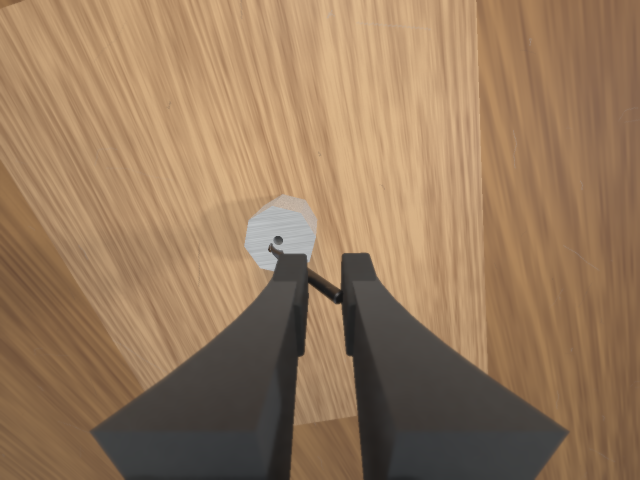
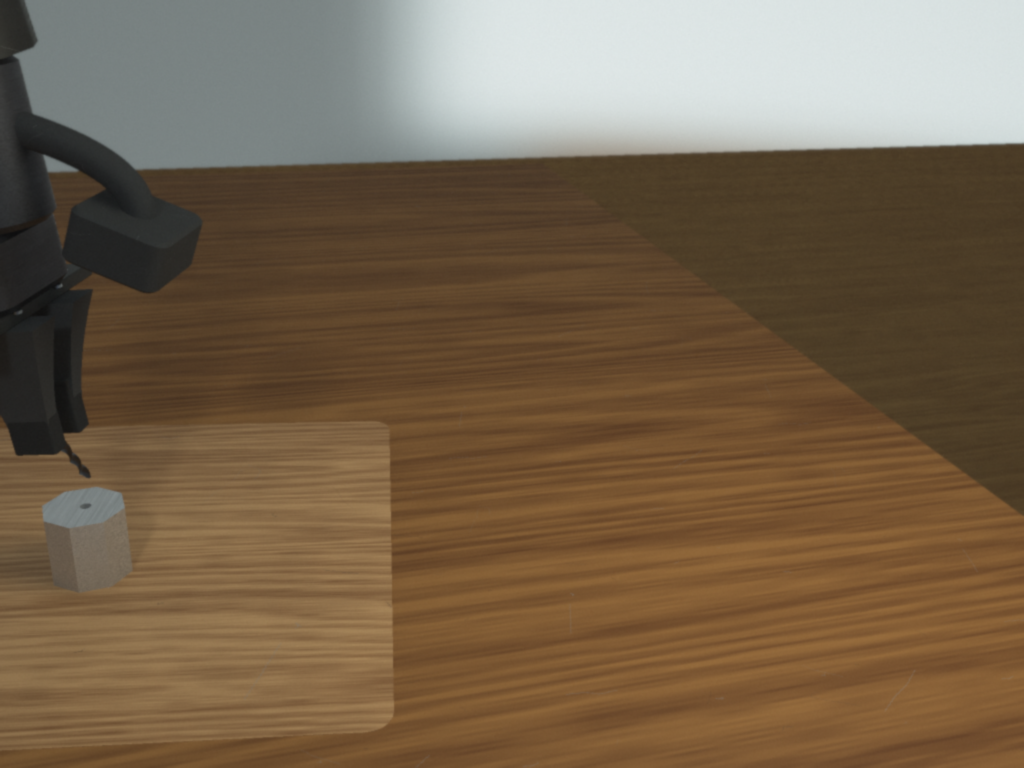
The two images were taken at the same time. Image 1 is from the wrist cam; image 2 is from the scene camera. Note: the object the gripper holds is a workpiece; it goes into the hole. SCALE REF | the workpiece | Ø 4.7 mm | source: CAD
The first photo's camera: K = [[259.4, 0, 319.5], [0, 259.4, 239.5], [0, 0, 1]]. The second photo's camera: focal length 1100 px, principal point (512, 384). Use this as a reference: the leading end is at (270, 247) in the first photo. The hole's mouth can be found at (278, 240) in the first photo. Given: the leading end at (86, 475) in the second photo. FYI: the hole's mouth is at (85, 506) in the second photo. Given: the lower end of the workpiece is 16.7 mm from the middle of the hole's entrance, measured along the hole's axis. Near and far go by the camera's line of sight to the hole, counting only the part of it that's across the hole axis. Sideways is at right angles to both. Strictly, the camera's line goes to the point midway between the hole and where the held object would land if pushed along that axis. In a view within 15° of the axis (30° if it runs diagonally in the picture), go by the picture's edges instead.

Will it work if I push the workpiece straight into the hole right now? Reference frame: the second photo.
Not yet. Swing the workpiece's tail end 16° right and 31° away from the camera, pivoting on its leading end. Shift the workpiece 3 mm left. Then slide it straight in.
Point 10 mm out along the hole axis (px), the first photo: (275, 247)
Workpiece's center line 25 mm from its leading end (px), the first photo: (295, 265)
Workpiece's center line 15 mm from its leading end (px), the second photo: (75, 461)
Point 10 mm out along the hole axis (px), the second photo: (82, 488)
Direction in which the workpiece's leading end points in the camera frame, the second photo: [0.04, 0.53, 0.85]
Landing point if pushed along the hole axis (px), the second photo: (91, 505)
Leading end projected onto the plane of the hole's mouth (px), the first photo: (276, 236)

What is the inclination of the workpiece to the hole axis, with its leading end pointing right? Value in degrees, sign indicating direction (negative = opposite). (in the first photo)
-30

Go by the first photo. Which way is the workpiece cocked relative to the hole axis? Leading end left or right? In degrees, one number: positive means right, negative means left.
-30
